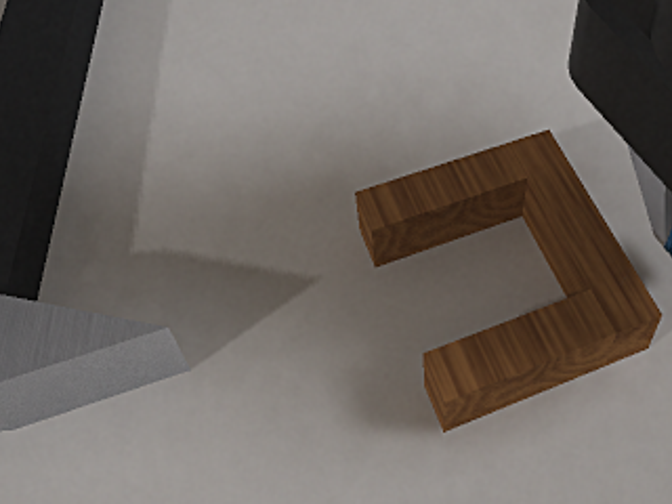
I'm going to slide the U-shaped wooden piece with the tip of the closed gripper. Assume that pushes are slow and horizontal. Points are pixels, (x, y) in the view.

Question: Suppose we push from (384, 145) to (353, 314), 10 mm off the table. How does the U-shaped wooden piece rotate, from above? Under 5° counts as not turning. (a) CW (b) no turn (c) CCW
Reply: c
